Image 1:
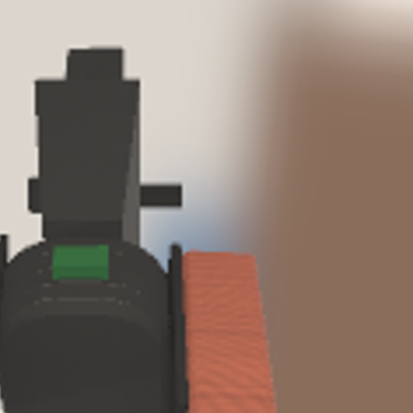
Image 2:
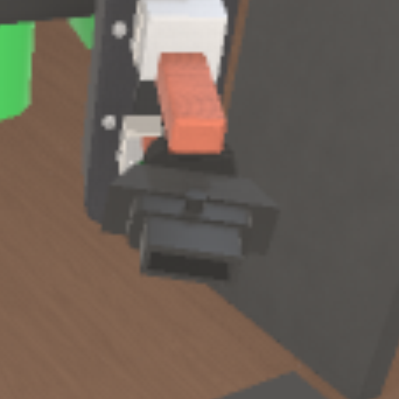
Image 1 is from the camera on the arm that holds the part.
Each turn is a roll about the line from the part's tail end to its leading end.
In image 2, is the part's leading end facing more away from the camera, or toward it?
Toward

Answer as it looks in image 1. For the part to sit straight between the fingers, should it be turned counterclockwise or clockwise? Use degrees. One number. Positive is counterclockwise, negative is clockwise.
-4

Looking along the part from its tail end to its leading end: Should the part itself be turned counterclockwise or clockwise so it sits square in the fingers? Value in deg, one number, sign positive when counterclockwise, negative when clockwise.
-4

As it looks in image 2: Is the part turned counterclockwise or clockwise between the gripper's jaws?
Clockwise
